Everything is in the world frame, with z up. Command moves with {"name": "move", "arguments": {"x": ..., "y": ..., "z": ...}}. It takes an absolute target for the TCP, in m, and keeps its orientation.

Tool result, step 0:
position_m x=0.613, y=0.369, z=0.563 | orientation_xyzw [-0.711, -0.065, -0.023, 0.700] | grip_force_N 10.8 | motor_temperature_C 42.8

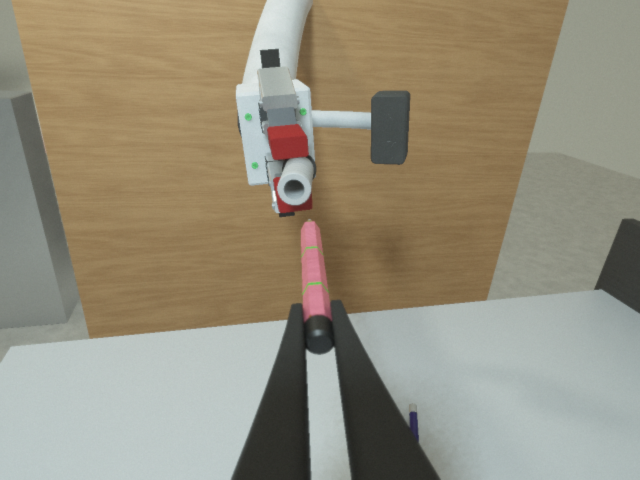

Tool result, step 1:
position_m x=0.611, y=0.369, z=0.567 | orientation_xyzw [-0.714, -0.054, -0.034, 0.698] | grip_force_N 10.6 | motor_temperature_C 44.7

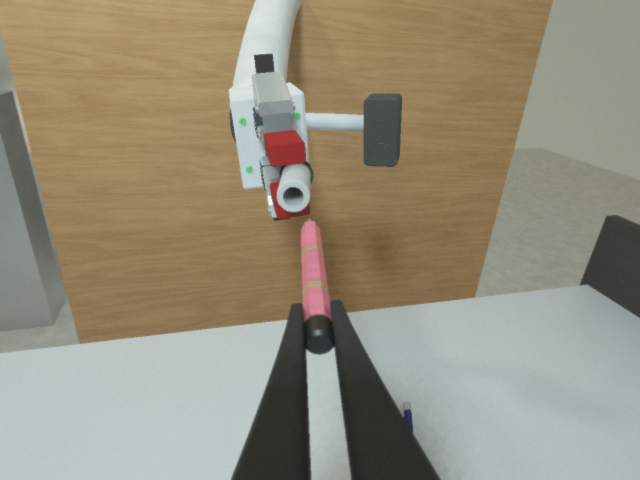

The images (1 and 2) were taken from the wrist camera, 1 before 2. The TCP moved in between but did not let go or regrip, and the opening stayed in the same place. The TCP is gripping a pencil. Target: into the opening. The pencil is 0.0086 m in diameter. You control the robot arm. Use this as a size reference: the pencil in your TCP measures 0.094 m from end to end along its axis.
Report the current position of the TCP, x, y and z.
x=0.611, y=0.369, z=0.567
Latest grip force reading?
10.6 N
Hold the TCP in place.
{"name": "move", "arguments": {"x": 0.611, "y": 0.369, "z": 0.567}}
